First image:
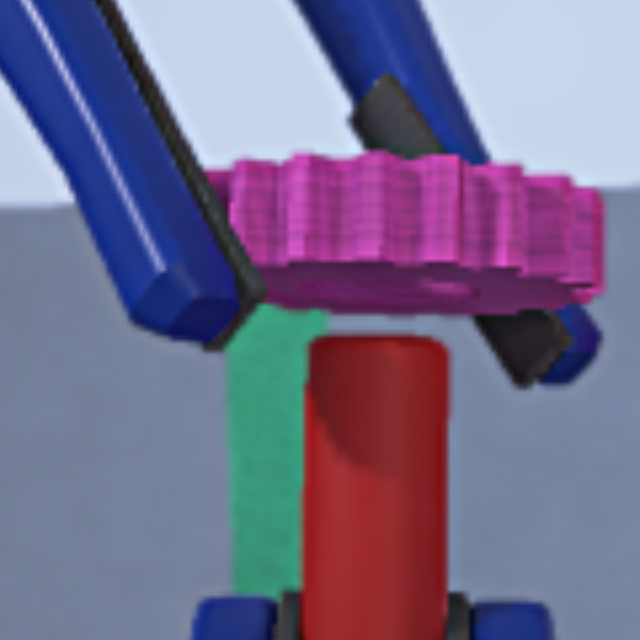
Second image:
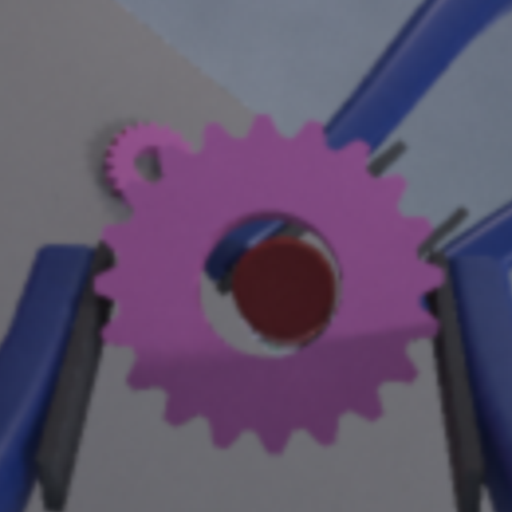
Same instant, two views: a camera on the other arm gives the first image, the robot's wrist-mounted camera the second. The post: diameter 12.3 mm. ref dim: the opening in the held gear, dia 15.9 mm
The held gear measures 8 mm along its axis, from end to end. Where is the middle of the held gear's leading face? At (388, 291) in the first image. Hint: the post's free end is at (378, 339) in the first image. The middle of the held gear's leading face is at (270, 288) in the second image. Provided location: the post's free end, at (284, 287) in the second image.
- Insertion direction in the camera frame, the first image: [-0.01, 0.96, -0.28]
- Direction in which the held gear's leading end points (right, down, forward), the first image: [-0.01, 0.96, -0.28]
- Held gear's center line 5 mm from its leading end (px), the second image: (268, 285)
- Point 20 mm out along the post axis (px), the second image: (281, 273)
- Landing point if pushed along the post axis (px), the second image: (271, 290)
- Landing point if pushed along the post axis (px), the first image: (386, 341)
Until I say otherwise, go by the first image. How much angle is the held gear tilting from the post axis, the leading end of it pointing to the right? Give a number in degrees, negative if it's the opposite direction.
0.0
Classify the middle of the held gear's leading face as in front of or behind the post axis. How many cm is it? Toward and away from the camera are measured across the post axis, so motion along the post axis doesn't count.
0.14 cm behind
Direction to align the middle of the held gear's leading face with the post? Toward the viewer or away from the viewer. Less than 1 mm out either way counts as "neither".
Toward
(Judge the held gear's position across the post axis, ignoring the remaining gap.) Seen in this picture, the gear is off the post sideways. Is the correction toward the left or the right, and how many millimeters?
Toward the left, 0.7 mm
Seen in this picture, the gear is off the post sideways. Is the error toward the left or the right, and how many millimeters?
Toward the right, 0.7 mm
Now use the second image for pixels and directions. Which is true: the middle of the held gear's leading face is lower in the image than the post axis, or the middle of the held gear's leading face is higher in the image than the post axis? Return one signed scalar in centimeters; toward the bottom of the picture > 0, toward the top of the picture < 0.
0.05
